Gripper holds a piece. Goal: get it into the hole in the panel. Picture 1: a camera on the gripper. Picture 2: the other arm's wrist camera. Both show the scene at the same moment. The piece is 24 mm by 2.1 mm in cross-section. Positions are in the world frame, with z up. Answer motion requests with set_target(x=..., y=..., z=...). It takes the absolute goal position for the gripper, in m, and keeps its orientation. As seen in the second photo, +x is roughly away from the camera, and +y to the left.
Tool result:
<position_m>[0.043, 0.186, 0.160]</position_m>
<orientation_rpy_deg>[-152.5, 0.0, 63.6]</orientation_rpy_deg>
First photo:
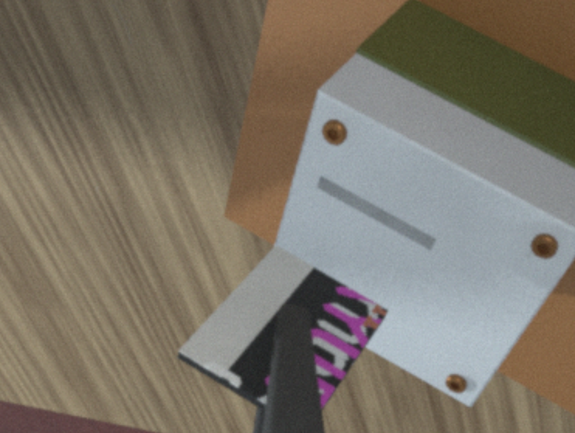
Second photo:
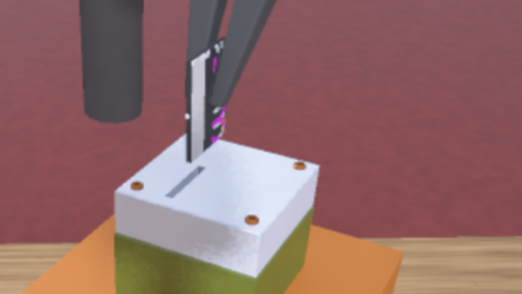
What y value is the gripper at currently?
0.186

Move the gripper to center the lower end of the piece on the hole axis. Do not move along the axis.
set_target(x=0.046, y=0.192, z=0.160)
